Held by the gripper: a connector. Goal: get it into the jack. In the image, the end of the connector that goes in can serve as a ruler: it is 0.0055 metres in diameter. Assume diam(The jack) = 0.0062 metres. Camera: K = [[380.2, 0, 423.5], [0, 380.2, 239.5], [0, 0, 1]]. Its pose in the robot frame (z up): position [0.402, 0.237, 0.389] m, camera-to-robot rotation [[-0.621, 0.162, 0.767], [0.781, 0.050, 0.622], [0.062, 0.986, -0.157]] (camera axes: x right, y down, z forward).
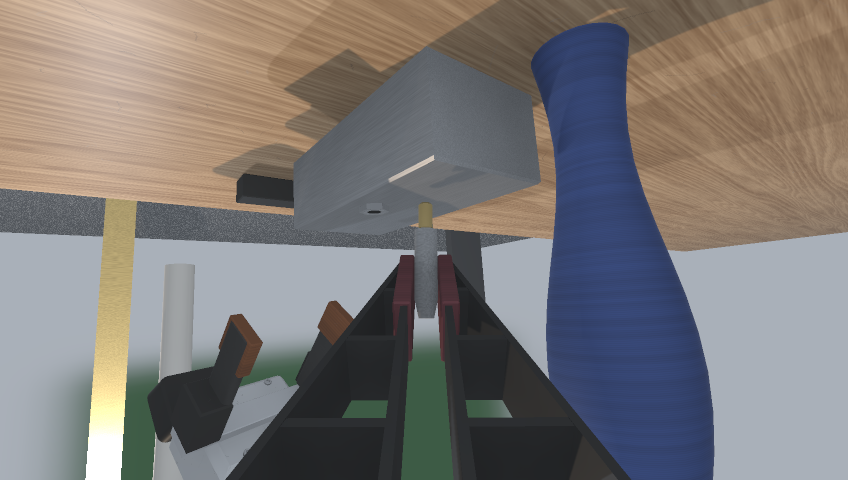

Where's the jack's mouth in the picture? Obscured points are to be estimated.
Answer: [374, 212]

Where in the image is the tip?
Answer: [425, 203]

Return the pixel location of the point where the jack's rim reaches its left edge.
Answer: [367, 212]

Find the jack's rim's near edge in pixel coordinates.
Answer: [373, 210]

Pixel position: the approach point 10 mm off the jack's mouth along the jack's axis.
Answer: [375, 234]

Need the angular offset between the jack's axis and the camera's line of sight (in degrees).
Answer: 76

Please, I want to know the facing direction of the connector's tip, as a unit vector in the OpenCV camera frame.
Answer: [-0.01, -0.97, 0.26]

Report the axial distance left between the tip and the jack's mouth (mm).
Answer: 3

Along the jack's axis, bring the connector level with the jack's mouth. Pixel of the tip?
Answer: [424, 195]

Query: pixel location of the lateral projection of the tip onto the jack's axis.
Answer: [374, 218]

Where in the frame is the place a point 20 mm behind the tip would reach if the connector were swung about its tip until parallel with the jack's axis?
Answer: [428, 254]

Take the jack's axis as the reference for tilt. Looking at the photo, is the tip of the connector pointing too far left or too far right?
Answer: It's pointing too far right.

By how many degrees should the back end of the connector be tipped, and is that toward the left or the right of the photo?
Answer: 3°, toward the right.

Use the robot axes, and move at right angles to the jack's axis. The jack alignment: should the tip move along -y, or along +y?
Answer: -y

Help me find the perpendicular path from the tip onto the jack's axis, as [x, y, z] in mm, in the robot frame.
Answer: [30.8, -4.3, 0.0]

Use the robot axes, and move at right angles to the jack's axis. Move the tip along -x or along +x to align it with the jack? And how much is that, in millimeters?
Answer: 31 mm +x

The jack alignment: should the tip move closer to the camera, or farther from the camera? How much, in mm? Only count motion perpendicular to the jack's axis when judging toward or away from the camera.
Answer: 23 mm farther

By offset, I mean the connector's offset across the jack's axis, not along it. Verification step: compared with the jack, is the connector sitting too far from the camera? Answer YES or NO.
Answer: NO

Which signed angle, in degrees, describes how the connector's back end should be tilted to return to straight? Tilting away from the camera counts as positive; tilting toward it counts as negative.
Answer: +6°

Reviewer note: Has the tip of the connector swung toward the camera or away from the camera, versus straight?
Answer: The tip has swung 6° away from the camera.

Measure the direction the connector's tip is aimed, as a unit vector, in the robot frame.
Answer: [0.05, 0.11, -0.99]
